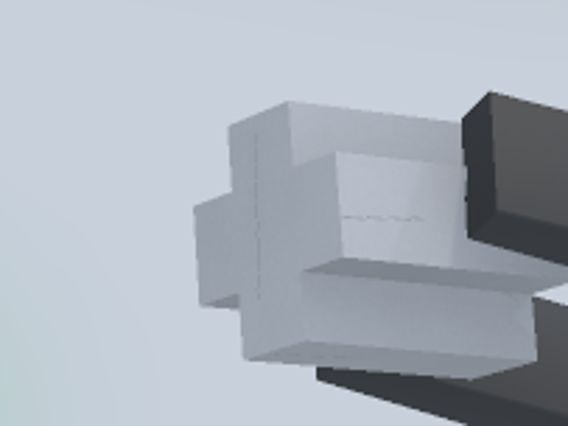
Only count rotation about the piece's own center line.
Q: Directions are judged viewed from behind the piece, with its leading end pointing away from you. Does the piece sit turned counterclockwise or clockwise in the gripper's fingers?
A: Counterclockwise
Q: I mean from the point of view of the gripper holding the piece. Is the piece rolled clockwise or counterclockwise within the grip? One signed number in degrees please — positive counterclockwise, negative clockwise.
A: 16
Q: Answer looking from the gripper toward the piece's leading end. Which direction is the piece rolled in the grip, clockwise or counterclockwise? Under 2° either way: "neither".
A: Counterclockwise
